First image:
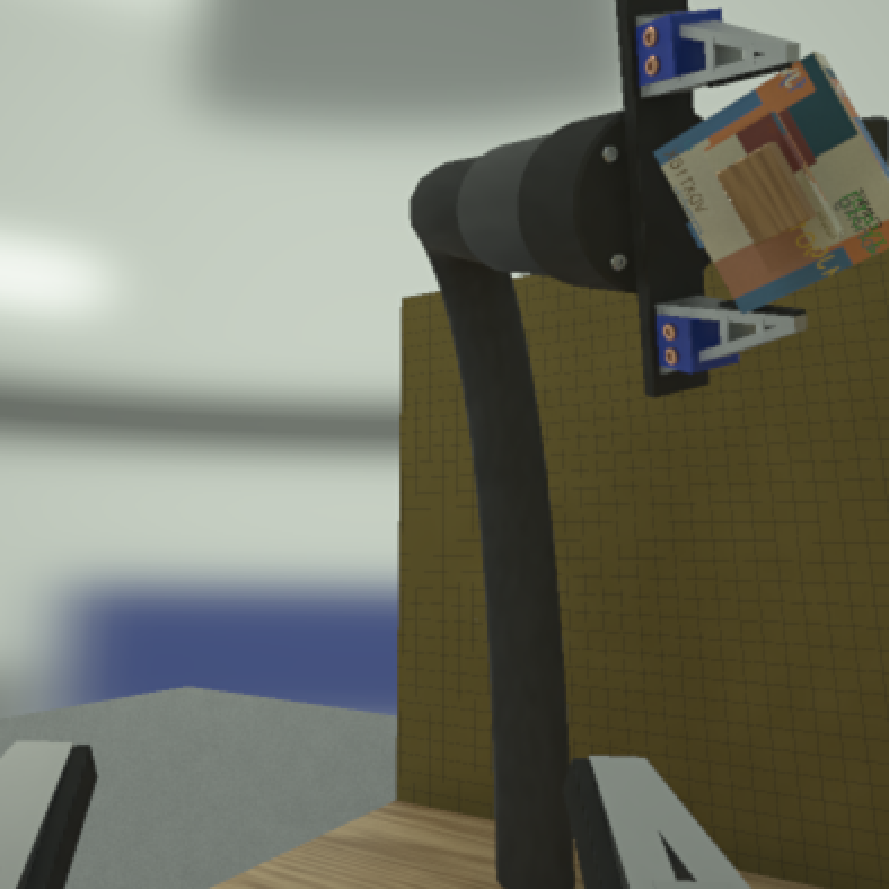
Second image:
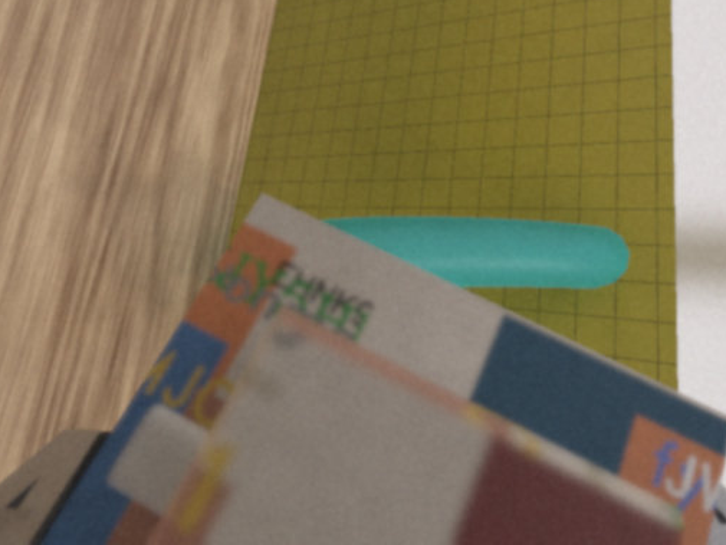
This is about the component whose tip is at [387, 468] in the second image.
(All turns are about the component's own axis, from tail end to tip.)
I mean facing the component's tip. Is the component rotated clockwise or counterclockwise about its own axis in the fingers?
counterclockwise
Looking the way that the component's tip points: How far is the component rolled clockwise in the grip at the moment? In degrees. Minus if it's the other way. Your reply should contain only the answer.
24
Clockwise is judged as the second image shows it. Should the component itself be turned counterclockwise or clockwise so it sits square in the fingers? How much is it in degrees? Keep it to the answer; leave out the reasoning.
counterclockwise, 24 degrees
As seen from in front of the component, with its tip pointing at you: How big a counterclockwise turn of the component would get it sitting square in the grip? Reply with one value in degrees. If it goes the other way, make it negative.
-24
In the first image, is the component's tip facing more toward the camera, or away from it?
toward
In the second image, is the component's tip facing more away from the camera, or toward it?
away
